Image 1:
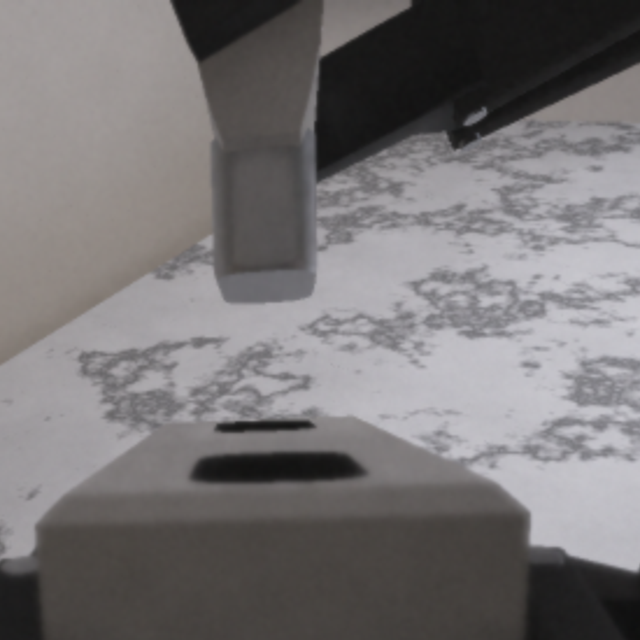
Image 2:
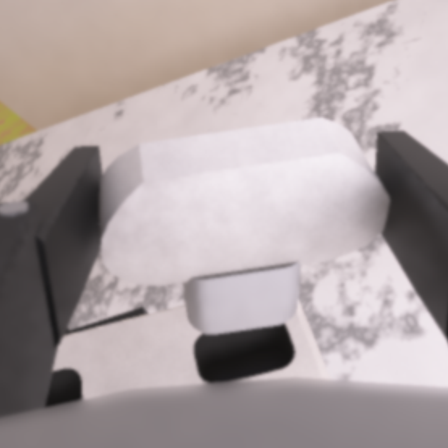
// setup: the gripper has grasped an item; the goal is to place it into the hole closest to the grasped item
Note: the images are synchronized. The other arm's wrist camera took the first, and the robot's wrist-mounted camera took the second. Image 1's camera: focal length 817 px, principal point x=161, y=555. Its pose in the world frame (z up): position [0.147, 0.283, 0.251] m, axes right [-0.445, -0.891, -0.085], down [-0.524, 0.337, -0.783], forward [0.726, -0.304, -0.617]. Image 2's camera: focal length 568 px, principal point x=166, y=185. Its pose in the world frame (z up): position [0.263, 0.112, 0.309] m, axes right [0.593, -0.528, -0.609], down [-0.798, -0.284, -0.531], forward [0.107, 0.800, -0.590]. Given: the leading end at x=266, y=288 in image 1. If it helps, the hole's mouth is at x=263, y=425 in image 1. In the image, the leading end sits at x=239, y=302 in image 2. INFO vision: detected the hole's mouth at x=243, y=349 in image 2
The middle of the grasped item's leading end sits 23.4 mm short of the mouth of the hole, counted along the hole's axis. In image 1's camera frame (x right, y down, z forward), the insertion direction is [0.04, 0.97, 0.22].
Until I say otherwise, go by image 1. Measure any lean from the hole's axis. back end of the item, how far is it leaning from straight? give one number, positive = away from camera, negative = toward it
+6.7°
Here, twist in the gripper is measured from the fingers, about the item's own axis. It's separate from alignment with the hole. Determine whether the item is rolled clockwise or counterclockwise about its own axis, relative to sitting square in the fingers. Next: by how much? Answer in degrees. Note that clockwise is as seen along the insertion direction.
9.0 degrees counterclockwise
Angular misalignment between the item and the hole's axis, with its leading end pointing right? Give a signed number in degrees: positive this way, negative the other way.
+0.4
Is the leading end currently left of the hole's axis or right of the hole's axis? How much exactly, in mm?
0.9 mm right
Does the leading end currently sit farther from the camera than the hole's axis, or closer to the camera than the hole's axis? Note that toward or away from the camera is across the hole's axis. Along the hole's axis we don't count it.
farther
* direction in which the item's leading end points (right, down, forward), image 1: [0.04, 0.99, 0.11]
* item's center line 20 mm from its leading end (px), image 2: x=238, y=249
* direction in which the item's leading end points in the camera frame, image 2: [0.10, 0.74, 0.67]
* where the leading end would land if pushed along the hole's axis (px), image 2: x=250, y=350
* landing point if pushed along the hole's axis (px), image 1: x=268, y=424
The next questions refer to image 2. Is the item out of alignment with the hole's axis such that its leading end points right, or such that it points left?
left
